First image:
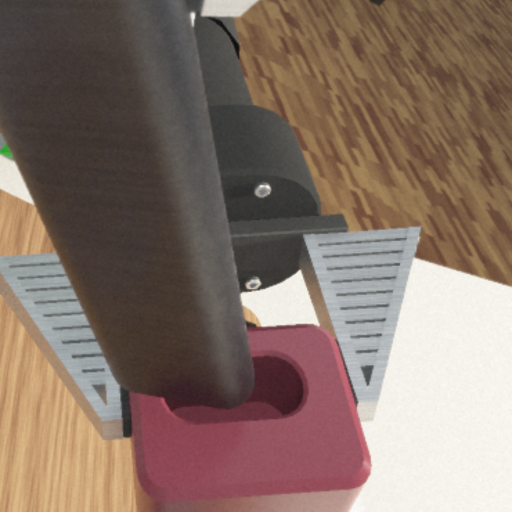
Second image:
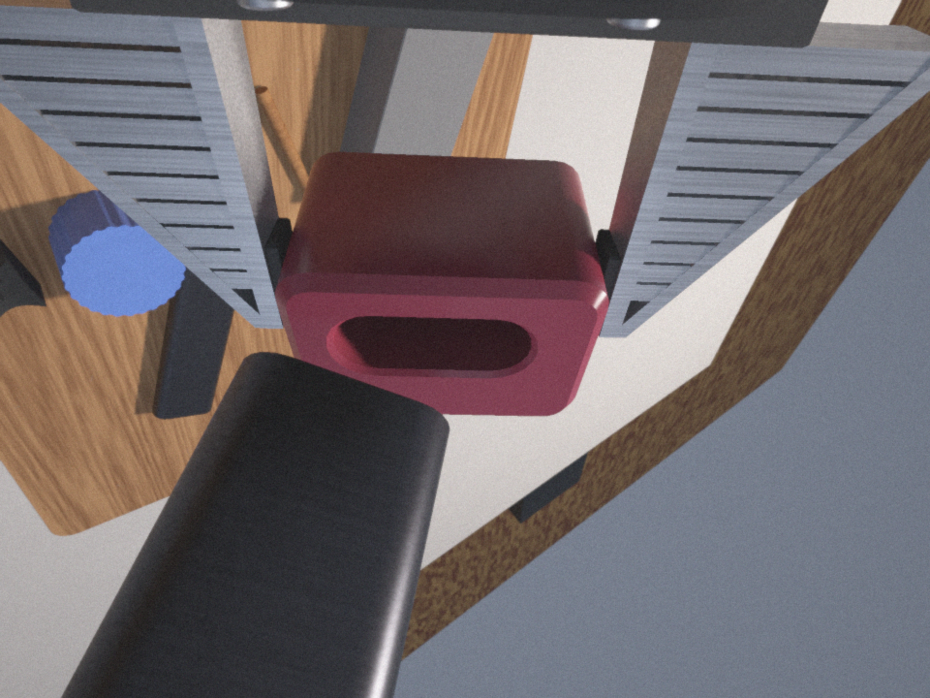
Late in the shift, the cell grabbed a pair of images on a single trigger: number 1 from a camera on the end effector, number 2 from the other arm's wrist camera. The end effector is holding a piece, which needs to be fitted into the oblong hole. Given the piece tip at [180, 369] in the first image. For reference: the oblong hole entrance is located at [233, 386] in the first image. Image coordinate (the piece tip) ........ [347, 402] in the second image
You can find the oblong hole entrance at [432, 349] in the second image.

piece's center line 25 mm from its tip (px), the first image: [164, 319]
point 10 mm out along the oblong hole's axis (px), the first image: [236, 368]
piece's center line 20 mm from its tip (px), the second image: [303, 524]
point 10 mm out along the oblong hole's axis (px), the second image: [430, 398]
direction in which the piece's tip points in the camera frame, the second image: [0.16, -0.76, 0.63]
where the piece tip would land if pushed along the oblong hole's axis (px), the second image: [356, 347]
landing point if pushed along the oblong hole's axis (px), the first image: [179, 389]
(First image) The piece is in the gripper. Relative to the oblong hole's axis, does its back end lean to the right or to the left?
left
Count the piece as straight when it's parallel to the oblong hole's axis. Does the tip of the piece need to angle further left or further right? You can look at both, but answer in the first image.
Further left
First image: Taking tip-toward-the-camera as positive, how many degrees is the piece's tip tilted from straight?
-2 degrees
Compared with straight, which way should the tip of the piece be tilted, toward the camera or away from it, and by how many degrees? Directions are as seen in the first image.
Toward the camera, 2°
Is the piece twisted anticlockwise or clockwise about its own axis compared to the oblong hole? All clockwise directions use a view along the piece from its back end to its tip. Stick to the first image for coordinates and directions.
clockwise
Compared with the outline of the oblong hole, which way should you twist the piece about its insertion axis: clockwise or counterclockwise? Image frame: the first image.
Twist it counterclockwise.
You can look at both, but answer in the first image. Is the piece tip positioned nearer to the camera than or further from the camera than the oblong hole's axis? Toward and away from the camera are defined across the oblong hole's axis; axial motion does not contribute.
nearer
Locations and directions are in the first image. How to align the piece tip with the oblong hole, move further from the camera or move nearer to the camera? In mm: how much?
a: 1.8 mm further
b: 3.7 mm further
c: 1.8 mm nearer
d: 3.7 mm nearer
b
